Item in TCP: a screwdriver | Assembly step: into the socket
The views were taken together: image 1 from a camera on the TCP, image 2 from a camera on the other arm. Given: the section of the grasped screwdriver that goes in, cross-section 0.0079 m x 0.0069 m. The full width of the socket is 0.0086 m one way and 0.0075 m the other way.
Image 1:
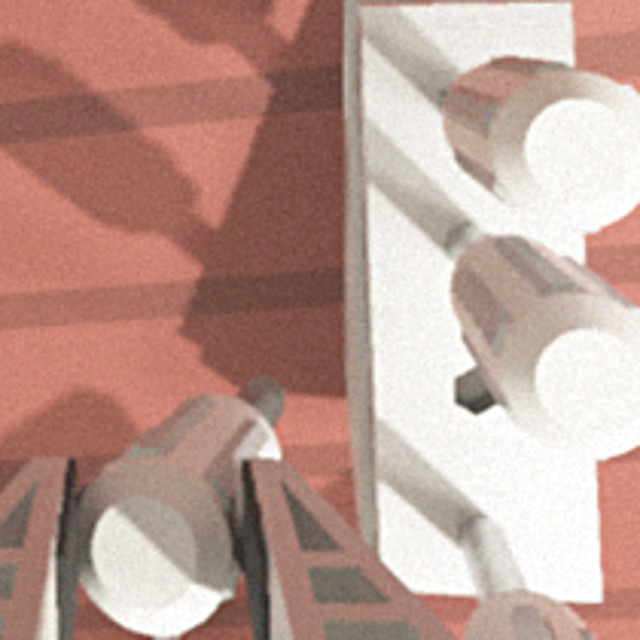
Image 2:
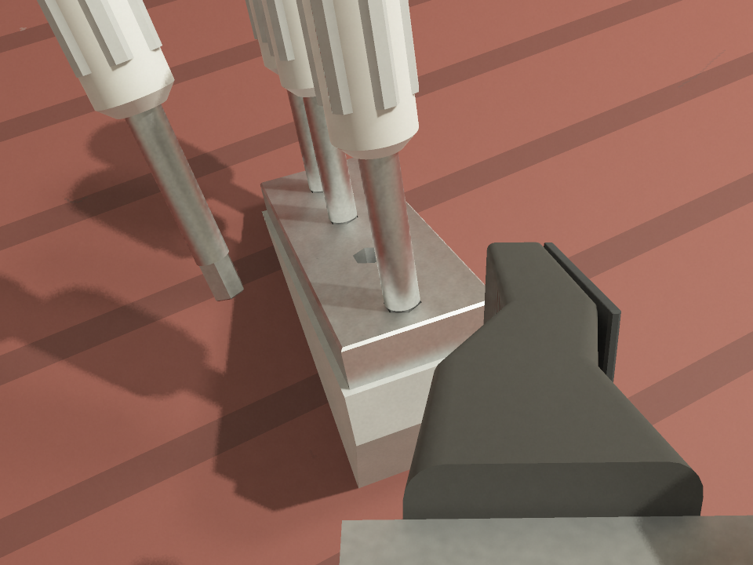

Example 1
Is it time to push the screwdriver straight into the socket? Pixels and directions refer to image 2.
Not yet. Tilt the screwdriver's tail end 8° right and 6° toward the camera, pivoting on its leading end. Move the screwdriver 35 mm right and 5 mm away from the camera. Then slide it straight in.
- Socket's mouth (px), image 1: (475, 391)
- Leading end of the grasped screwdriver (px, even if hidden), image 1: (264, 398)
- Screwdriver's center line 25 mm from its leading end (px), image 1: (243, 426)
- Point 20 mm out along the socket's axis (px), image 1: (495, 428)
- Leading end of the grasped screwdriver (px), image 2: (230, 293)
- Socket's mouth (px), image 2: (369, 255)
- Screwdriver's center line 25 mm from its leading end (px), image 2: (184, 198)
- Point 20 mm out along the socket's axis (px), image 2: (355, 181)
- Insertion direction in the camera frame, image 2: [0.16, 0.84, 0.53]
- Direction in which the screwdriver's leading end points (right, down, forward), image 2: [0.30, 0.84, 0.45]
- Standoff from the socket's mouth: 2 mm
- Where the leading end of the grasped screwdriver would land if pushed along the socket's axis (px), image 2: (232, 300)
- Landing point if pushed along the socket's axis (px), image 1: (264, 395)
